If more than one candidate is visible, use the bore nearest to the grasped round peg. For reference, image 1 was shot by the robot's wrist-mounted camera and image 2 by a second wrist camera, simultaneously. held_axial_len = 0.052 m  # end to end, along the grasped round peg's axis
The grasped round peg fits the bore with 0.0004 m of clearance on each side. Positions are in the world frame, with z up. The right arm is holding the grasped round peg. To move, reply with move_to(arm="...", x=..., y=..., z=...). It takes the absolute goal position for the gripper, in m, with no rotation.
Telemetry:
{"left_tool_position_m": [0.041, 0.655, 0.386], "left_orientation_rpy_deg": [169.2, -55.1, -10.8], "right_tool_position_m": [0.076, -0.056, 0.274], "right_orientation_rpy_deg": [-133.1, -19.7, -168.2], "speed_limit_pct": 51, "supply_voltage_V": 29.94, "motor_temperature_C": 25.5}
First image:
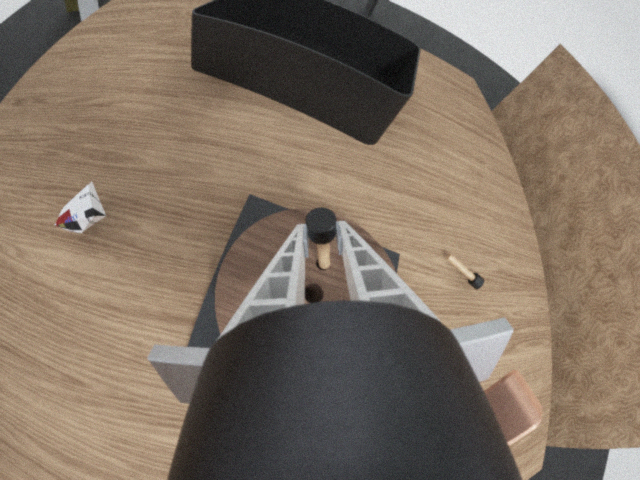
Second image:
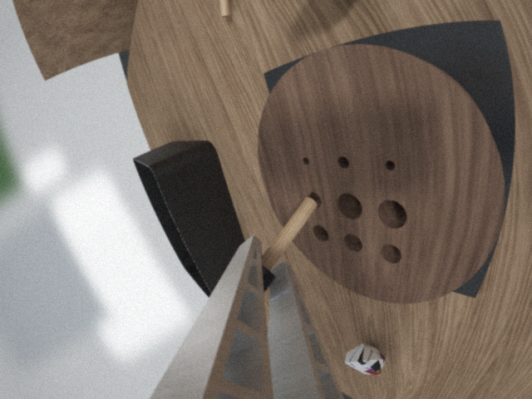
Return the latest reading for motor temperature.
25.5 C
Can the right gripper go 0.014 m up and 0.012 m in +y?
move_to(arm="right", x=0.076, y=-0.044, z=0.288)
